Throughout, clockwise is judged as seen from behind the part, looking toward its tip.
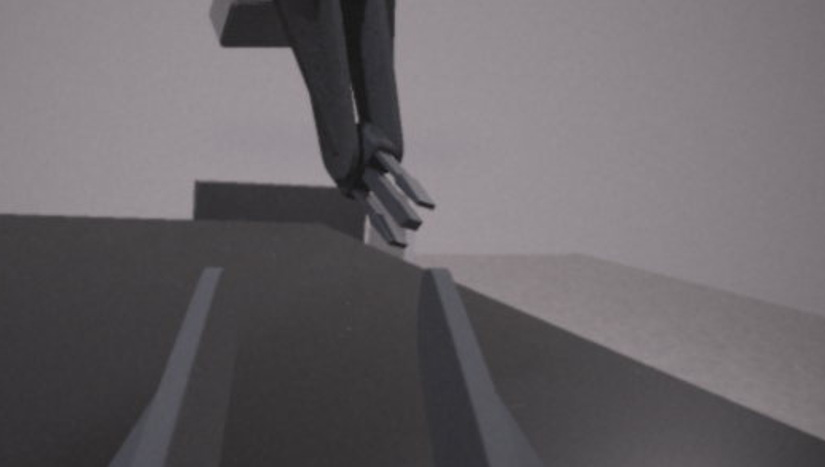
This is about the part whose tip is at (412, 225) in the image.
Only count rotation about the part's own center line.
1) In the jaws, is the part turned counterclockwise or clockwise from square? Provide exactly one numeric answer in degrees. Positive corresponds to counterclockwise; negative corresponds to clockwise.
+19.5
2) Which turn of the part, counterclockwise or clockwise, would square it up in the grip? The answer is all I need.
Clockwise
